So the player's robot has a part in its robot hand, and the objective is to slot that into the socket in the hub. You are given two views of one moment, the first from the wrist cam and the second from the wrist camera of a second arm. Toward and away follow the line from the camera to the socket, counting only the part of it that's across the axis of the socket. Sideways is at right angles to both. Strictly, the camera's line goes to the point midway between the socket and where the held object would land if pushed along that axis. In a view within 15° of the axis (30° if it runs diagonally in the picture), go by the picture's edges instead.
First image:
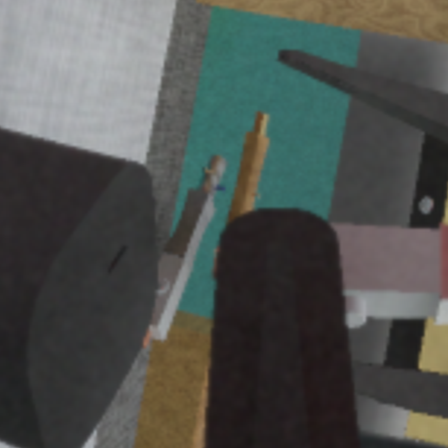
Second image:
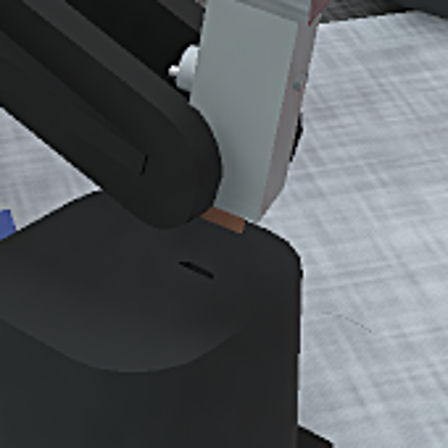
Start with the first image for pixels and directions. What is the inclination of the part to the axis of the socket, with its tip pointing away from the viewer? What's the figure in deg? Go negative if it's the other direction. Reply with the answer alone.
-7
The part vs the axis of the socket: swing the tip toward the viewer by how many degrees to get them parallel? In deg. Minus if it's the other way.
-7
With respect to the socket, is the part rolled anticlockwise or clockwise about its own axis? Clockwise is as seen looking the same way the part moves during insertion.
Anticlockwise
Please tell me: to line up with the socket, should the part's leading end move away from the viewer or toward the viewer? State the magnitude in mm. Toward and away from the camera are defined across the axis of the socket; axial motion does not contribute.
Toward, 7.6 mm
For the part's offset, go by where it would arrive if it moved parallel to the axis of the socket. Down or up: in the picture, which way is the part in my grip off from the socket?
up
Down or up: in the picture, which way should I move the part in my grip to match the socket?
down
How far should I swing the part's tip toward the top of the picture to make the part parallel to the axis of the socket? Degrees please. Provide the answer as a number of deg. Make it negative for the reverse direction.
9
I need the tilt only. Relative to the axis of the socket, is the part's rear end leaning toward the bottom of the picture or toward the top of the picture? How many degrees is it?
Up, 9 degrees
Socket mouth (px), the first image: (117, 257)
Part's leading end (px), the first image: (214, 261)
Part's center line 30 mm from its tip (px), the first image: (421, 273)
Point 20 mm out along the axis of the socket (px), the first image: (252, 292)
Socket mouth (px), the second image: (197, 269)
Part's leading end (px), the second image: (222, 224)
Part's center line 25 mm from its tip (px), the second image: (256, 50)
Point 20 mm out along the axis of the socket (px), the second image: (194, 136)
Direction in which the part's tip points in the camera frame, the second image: [-0.12, 0.66, 0.74]
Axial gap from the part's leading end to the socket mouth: 11.7 mm
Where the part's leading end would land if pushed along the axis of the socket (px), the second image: (223, 300)
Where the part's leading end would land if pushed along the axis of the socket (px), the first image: (140, 242)
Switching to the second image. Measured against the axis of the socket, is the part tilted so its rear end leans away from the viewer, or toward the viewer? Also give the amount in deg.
Toward, 7 degrees
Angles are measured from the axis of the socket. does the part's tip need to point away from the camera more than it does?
no
